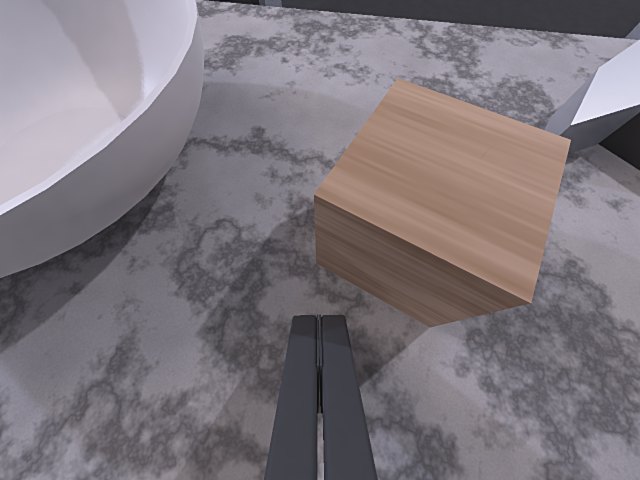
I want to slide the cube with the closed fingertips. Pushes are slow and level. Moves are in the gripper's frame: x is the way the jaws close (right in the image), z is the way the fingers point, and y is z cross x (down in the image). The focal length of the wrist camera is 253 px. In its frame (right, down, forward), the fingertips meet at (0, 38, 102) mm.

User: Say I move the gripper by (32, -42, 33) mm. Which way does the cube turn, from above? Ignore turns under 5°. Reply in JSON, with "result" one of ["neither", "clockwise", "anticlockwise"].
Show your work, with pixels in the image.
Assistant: The push goes from (319, 333) to (383, 216).
In the image, it goes mostly up.
The center of mass is at (415, 215). Projected to the push's height, it's at (400, 237).
The push's line passes left of the center of mass.
Pushing up, left of the center of mass, turns it clockwise.
Answer: {"result": "clockwise"}

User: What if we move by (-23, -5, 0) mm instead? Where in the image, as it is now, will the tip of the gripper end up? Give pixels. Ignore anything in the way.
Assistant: (262, 324)
